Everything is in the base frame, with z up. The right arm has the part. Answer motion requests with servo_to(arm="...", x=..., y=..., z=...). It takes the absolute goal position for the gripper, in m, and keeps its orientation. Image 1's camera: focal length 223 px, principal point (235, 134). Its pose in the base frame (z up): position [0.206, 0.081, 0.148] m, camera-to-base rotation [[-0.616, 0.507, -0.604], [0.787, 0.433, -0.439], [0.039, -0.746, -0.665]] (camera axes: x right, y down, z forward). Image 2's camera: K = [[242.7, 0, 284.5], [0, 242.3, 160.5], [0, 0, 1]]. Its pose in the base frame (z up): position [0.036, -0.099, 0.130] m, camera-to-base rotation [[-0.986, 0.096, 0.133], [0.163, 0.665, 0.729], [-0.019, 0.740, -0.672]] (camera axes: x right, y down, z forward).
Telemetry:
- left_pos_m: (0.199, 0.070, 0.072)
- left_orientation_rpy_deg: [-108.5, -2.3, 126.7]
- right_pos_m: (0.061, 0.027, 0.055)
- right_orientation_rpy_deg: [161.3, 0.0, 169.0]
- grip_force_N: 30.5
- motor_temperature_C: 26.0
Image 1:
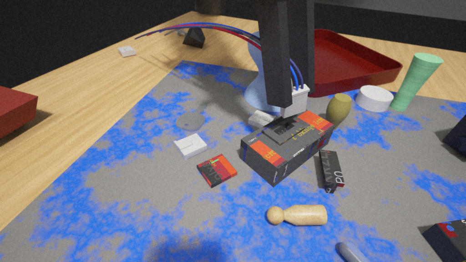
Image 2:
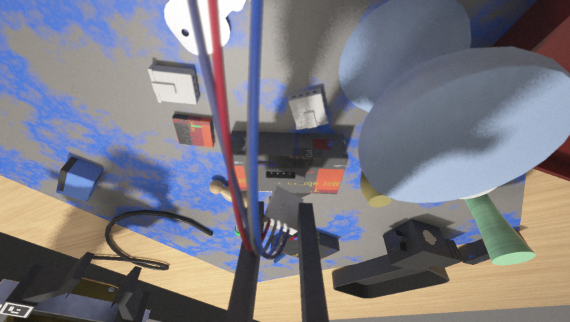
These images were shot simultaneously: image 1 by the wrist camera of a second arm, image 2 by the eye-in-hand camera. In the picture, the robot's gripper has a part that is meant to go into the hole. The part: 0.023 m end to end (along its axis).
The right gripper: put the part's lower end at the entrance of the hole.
servo_to(arm="right", x=0.066, y=0.025, z=0.040)
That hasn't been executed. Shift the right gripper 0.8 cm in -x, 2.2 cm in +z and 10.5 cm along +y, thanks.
servo_to(arm="right", x=0.053, y=0.132, z=0.077)
